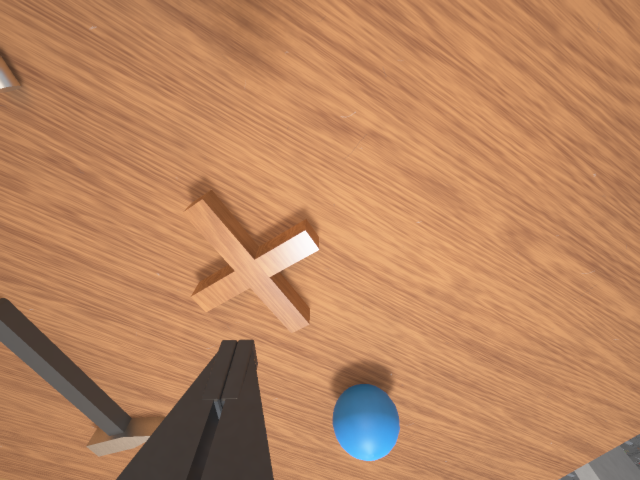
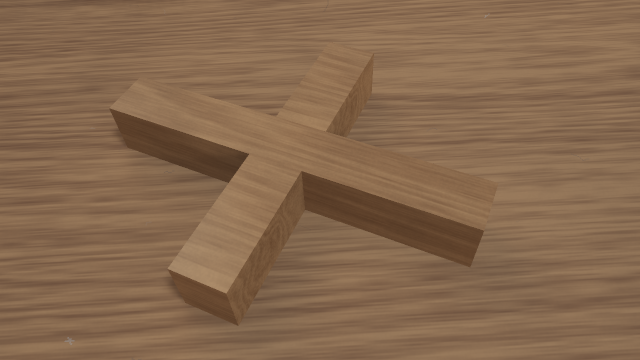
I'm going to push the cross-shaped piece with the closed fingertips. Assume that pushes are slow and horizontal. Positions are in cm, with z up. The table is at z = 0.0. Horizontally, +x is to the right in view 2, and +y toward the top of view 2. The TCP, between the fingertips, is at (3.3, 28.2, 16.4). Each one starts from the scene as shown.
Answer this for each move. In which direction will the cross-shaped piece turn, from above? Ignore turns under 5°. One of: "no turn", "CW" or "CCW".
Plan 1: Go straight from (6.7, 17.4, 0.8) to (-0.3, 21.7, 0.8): CW
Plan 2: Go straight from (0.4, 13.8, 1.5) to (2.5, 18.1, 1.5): no turn
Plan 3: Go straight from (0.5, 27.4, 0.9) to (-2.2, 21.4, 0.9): CCW
